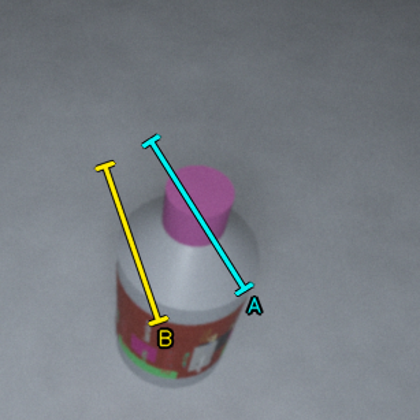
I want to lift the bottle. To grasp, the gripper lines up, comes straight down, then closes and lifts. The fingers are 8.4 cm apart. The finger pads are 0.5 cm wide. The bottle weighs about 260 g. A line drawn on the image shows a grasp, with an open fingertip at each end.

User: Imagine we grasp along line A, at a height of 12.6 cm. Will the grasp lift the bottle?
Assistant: Yes
